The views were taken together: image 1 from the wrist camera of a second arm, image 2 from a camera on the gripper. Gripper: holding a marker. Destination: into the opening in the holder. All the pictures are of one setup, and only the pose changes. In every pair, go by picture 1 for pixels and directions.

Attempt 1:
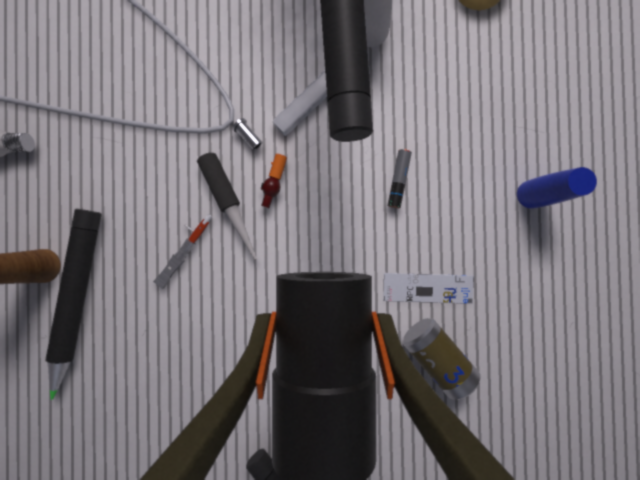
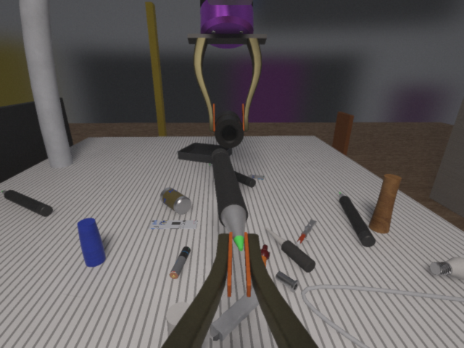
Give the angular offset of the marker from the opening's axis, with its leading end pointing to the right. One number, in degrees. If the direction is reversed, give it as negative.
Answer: 4
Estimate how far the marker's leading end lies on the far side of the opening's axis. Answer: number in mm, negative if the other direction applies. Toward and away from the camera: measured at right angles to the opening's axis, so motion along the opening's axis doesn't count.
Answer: 11.1
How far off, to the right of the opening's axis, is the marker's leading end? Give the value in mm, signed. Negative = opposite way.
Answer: 10.7

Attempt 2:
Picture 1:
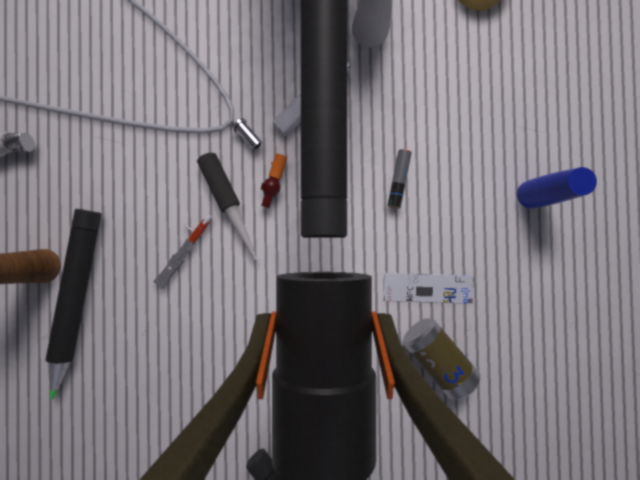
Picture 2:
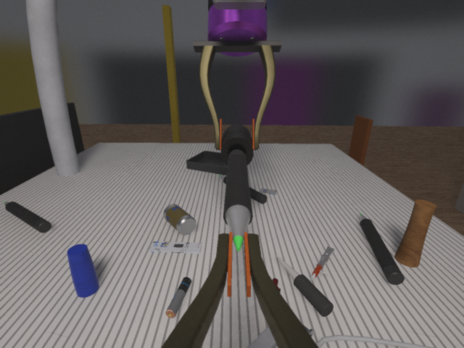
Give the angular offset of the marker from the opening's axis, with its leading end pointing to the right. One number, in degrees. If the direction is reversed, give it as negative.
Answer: 0
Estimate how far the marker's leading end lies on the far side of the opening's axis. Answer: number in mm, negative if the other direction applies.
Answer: 0.0
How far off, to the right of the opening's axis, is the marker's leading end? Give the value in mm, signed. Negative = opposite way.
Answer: 0.0

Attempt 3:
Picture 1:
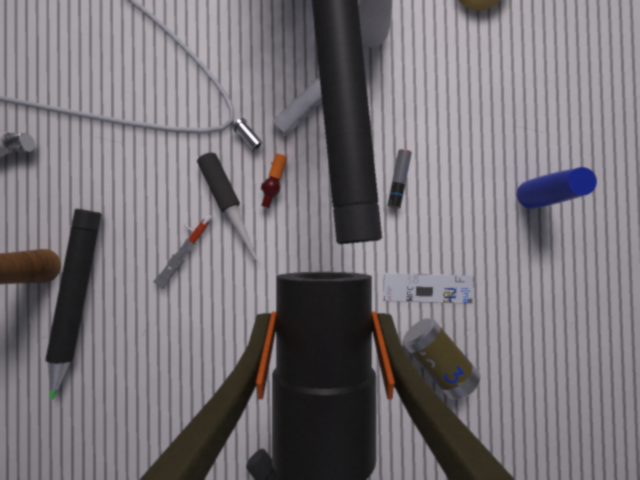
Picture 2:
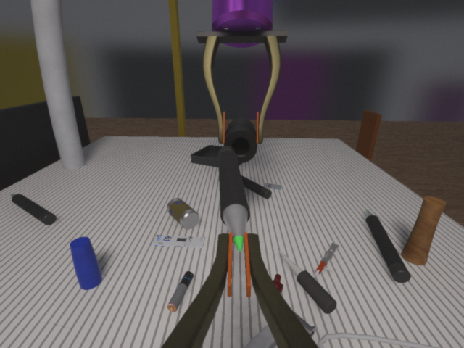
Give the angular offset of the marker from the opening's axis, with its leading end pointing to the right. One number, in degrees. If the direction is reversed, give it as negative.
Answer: 6
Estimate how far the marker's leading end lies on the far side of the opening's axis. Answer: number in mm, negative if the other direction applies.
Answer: 4.3
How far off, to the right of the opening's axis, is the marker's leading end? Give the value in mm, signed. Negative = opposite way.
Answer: 13.3

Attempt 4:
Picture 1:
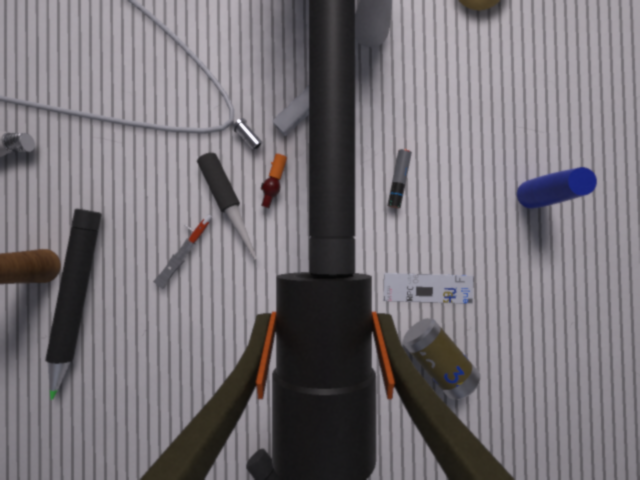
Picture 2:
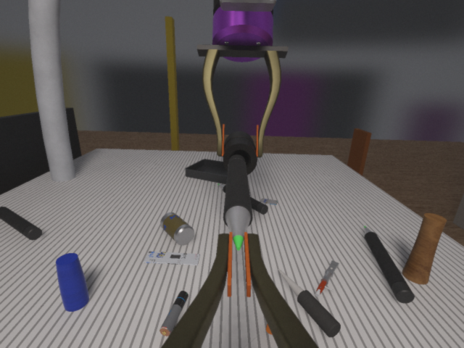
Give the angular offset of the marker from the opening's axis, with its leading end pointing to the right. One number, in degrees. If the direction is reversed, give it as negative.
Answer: 0
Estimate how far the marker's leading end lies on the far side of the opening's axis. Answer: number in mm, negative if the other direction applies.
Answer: 2.4
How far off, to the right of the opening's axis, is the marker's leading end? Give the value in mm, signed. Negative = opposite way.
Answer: 3.0

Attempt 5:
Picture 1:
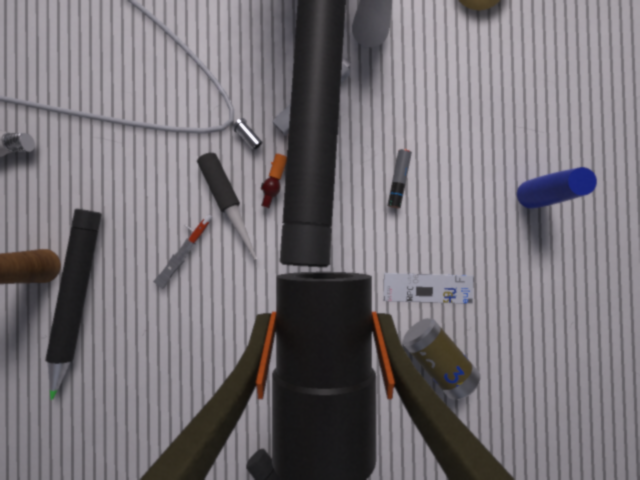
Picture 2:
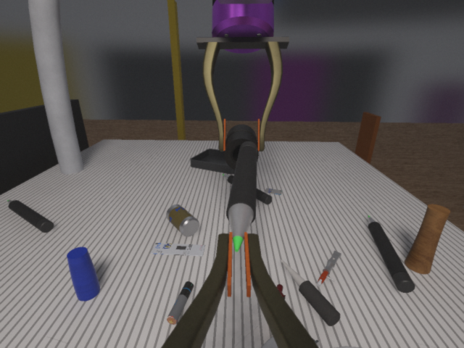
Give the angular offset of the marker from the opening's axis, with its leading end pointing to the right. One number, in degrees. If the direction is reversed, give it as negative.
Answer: -4
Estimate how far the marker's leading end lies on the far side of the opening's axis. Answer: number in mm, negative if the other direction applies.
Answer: -7.6
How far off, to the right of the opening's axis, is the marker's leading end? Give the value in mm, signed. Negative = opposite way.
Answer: -7.0
